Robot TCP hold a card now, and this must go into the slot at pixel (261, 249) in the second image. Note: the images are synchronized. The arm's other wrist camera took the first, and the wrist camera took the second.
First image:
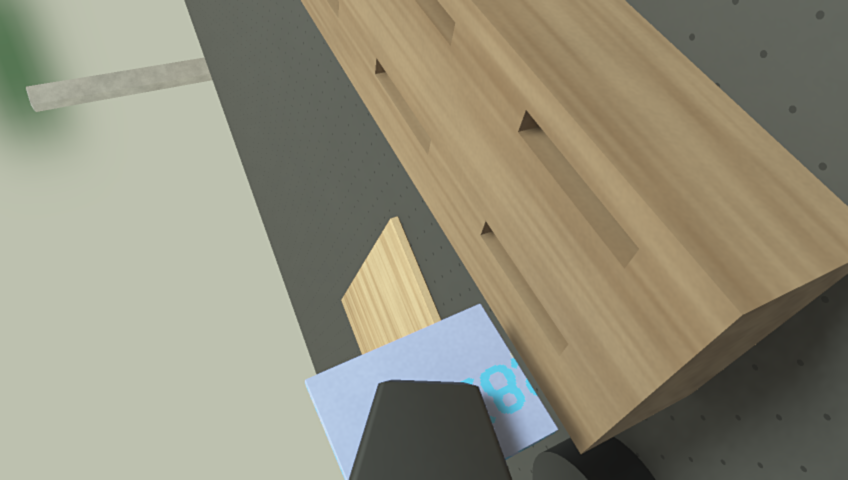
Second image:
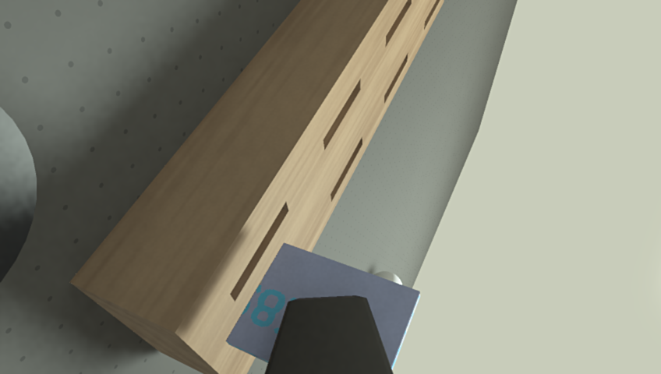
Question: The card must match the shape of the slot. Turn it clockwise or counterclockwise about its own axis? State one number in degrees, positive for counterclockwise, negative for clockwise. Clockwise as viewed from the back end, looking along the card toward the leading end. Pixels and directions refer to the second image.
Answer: 0
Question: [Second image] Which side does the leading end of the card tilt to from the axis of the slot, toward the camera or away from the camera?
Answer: away
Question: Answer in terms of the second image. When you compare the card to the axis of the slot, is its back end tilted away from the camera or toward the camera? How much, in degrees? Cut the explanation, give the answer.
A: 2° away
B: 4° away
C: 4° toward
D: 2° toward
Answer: C
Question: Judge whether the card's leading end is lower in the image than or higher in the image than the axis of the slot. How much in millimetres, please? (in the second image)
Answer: lower, 8.7 mm
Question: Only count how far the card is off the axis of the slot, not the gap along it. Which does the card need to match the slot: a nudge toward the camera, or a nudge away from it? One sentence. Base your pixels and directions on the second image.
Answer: It needs a nudge away from the camera.
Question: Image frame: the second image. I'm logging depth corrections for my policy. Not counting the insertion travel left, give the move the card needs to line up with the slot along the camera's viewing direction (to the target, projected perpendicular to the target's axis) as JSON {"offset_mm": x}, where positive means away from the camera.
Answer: {"offset_mm": 8.0}
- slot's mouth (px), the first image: [520, 285]
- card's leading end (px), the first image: [516, 364]
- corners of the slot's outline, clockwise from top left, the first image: [485, 220], [568, 344], [559, 356], [480, 235]
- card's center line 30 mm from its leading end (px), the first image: [347, 447]
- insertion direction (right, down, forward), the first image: [0.88, -0.29, 0.38]
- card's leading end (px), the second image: [257, 290]
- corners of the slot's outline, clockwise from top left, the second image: [286, 201], [288, 210], [234, 301], [229, 294]
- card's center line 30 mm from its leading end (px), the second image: [389, 344]
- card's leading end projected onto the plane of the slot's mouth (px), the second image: [232, 280]
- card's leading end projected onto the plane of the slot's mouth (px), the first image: [546, 351]
